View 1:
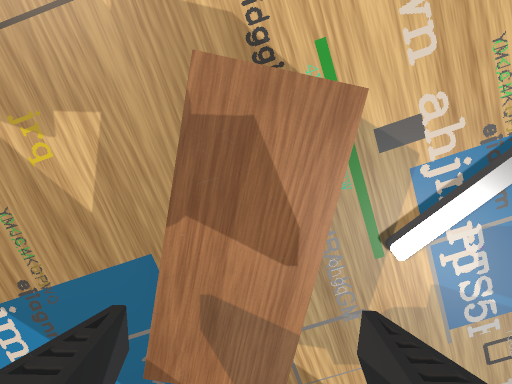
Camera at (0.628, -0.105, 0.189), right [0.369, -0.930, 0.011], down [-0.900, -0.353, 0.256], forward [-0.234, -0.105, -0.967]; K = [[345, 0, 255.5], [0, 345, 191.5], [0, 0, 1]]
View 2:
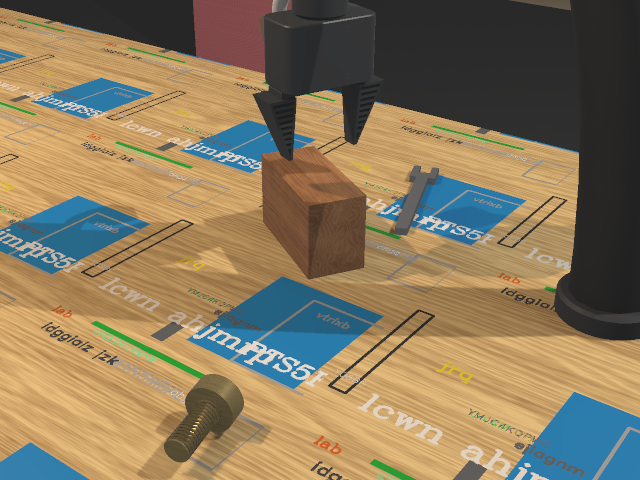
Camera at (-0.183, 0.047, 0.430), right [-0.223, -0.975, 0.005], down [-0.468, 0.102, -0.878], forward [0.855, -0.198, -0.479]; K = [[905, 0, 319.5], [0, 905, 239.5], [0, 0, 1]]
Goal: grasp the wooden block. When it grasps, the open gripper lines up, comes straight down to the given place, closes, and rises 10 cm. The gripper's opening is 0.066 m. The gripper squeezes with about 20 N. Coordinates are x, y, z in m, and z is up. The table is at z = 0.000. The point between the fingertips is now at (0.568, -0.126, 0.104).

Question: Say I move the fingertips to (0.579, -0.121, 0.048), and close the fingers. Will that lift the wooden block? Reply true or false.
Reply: true
